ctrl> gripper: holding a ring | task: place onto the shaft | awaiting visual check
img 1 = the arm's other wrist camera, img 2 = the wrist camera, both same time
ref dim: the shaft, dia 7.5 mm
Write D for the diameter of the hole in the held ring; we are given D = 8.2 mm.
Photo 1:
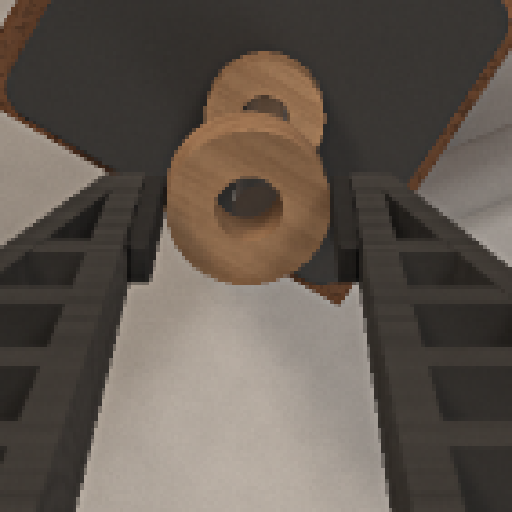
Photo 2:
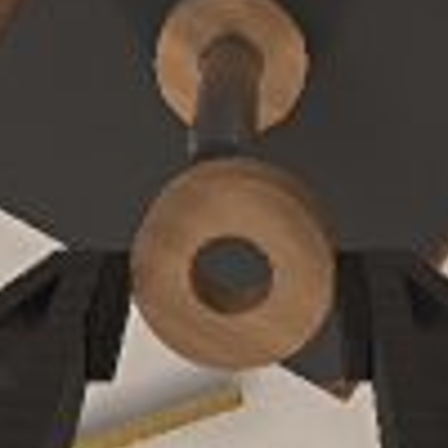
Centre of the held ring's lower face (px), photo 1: (246, 187)
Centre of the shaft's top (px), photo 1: (261, 211)
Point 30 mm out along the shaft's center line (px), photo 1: (258, 303)
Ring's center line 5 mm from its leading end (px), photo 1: (248, 202)
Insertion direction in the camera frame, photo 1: [0.00, -0.26, 0.97]
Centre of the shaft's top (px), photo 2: (221, 174)
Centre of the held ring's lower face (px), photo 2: (238, 251)
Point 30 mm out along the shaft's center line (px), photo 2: (211, 285)
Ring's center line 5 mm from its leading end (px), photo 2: (233, 267)
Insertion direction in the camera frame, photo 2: [0.00, -0.32, 0.95]
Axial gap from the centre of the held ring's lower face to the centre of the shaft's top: 7.2 mm
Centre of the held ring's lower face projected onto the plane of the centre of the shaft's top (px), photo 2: (239, 226)
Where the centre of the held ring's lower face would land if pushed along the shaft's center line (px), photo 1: (247, 169)

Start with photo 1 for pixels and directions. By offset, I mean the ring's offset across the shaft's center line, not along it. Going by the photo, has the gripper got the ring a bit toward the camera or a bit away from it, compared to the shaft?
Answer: A bit toward the camera, 5.7 mm.

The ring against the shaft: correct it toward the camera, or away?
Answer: away

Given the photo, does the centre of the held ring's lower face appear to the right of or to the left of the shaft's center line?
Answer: Left

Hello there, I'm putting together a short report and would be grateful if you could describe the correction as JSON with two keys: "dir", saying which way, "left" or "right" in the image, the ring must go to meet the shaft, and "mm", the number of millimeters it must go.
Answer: {"dir": "right", "mm": 2.1}

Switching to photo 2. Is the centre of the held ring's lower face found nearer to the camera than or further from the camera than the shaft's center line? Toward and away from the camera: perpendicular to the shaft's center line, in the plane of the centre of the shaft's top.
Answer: Further

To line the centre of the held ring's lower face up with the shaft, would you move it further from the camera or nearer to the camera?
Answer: Nearer

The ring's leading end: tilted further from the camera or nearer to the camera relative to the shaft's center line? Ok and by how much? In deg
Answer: 3° further
